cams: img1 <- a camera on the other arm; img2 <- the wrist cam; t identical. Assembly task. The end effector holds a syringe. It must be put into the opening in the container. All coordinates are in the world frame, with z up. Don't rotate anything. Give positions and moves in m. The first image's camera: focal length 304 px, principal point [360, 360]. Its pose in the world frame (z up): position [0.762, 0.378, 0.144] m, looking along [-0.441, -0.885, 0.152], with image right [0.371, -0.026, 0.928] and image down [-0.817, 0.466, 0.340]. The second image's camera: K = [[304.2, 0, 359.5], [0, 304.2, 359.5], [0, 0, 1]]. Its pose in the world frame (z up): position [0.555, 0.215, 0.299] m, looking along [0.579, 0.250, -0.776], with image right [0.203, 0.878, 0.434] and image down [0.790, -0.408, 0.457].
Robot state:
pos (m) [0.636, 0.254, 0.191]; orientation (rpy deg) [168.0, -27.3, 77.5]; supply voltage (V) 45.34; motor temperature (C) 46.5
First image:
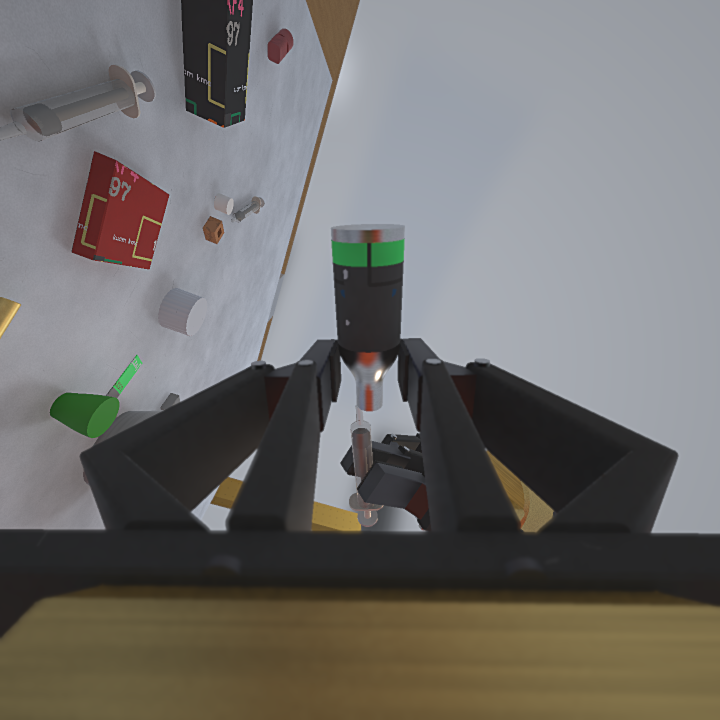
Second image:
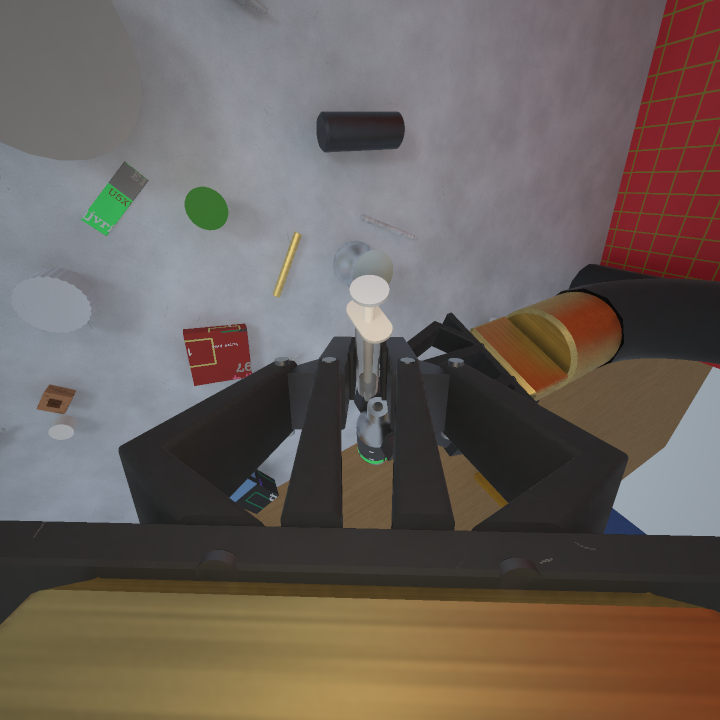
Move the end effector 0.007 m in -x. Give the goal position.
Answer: [0.629, 0.254, 0.191]
